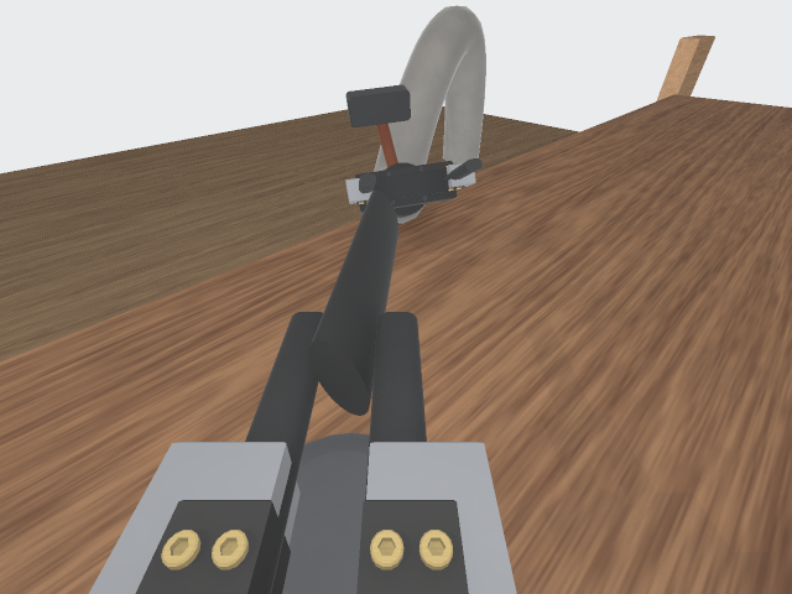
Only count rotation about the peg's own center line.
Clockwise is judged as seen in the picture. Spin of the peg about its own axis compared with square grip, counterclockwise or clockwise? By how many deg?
counterclockwise, 20°

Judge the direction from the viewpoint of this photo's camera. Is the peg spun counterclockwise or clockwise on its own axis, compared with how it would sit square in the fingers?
counterclockwise
